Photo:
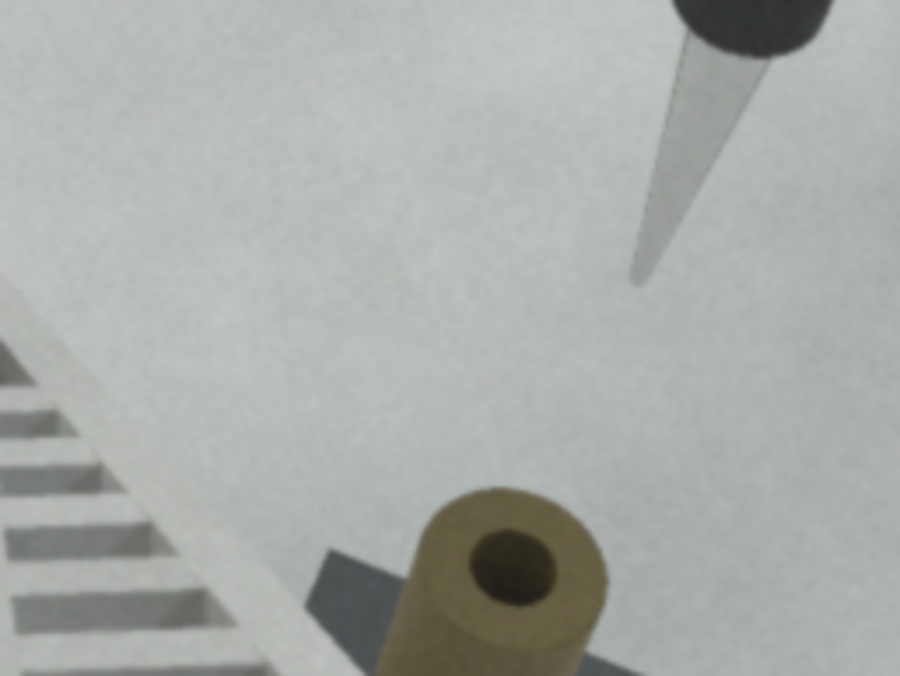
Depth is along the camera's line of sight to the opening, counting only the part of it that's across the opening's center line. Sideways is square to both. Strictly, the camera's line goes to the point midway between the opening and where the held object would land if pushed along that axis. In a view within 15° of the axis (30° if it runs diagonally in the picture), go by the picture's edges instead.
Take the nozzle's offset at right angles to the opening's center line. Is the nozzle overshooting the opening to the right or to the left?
right
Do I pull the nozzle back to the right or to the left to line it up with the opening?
left
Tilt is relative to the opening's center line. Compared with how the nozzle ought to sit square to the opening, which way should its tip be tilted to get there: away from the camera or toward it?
Toward it
